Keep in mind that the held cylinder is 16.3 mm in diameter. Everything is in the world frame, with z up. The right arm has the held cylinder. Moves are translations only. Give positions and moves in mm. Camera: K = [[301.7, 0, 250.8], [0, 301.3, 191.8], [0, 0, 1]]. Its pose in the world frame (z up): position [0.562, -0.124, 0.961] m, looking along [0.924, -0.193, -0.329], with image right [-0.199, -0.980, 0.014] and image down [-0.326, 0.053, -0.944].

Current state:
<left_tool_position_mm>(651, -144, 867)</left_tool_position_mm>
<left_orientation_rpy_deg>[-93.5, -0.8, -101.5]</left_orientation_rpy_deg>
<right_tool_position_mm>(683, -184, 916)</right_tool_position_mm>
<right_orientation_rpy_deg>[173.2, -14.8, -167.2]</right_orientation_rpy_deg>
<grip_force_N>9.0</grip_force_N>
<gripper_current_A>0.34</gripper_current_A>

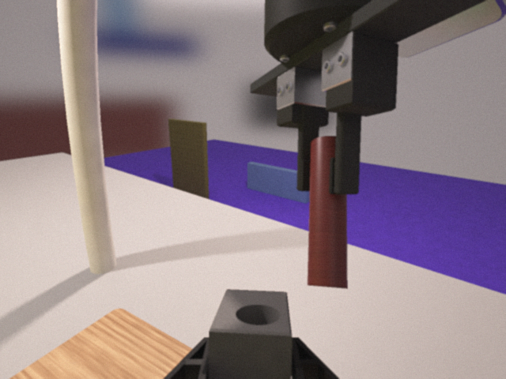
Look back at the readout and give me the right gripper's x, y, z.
(683, -184, 916)

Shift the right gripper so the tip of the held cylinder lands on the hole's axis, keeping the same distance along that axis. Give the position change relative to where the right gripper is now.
(-5, 30, 3)

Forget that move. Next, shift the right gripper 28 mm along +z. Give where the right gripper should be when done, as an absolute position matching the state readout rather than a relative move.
(683, -184, 944)
